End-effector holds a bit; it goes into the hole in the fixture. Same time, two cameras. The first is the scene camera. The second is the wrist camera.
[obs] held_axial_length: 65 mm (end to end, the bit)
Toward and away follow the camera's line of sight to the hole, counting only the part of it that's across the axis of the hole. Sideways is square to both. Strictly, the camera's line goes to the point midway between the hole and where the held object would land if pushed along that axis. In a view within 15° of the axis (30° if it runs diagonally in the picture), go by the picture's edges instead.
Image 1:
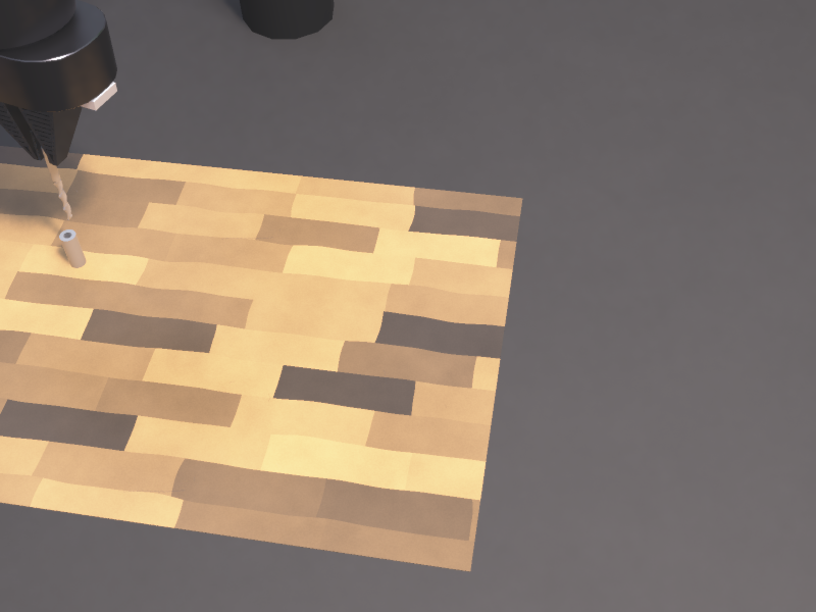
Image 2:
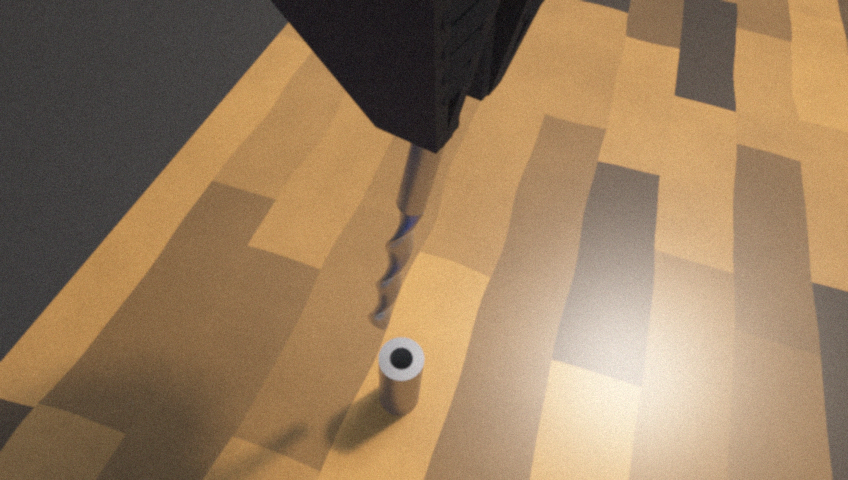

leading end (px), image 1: (69, 217)
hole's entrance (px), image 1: (67, 235)
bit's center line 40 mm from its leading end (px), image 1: (55, 175)
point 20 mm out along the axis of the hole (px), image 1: (58, 211)
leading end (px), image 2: (377, 322)
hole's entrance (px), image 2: (401, 358)
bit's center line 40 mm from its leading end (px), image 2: (415, 188)
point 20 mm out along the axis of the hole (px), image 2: (403, 316)
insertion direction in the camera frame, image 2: [-0.06, 0.57, 0.82]
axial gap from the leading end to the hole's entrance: 9.6 mm
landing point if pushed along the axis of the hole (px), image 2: (377, 342)
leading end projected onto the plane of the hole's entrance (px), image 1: (74, 228)
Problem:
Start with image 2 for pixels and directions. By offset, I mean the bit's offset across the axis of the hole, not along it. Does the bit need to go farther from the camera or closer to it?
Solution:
Closer to the camera, by 3.8 mm.
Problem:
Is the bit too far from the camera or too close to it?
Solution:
Too far from the camera, by 3.8 mm.
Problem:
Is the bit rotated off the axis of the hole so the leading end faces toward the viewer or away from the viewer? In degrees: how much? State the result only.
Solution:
toward, 4°
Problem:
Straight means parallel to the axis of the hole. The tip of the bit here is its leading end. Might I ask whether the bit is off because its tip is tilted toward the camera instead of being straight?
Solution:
Yes
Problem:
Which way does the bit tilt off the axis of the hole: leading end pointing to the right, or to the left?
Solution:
left
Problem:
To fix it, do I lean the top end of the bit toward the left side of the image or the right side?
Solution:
Left side
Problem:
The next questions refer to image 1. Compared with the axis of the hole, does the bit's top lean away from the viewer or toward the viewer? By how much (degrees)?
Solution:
toward, 9°
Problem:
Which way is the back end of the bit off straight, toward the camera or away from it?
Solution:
Toward the camera, by 9°.
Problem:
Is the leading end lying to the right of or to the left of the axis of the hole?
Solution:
right
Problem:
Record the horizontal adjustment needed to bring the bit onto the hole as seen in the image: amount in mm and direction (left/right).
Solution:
5.0 mm left
